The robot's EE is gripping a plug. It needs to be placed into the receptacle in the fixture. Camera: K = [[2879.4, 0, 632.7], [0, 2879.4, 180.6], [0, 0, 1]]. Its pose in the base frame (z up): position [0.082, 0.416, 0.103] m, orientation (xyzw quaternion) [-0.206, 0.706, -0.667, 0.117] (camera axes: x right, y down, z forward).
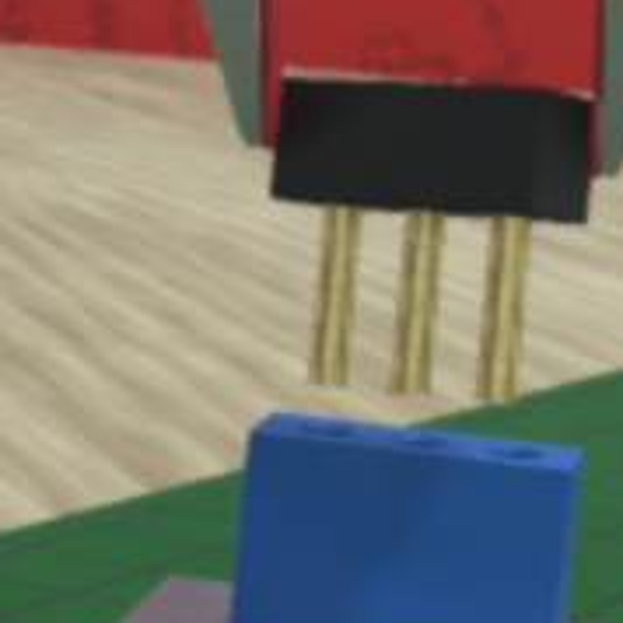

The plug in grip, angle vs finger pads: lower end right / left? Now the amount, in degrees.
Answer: 0 deg

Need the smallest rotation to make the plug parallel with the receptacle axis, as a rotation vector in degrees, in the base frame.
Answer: [-7, -5, 0]

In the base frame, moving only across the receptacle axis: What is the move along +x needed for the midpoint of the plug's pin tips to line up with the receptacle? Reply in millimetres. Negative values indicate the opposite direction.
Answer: +8.0

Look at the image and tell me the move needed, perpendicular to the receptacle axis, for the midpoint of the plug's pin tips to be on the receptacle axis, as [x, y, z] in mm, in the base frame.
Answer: [8.0, -17.4, 0.0]

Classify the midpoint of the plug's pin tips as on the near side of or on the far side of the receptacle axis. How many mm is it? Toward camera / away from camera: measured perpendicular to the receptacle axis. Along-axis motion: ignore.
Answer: Can't tell exactly from this view: probably between 23.0 mm to the near side and 12.0 mm to the near side. A closer look or another angle would help.

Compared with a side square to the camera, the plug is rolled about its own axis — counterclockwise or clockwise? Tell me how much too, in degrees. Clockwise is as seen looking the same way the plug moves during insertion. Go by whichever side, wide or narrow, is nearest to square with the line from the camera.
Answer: clockwise, 33 deg

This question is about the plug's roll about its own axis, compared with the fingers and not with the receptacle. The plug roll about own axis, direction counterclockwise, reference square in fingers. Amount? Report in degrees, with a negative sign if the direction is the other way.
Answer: -26

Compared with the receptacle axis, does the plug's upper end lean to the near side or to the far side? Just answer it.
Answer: far side

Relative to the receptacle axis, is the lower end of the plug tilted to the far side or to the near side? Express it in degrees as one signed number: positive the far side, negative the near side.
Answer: -9

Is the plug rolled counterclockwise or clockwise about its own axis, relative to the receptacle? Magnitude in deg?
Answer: clockwise, 26 deg

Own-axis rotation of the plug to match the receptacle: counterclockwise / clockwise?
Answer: counterclockwise

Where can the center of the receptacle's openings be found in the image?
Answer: (419, 440)

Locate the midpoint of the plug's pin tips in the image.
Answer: (408, 394)

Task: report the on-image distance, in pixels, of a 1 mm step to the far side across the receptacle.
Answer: 1.4

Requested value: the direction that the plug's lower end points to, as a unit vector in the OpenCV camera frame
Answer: [-0.09, 0.99, -0.07]

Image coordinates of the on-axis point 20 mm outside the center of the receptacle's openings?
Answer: (435, 283)

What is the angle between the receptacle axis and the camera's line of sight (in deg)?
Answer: 80 deg

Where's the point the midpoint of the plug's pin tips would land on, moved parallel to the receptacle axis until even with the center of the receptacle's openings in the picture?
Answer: (401, 467)

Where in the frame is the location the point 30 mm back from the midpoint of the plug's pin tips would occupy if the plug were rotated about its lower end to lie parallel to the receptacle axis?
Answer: (435, 144)
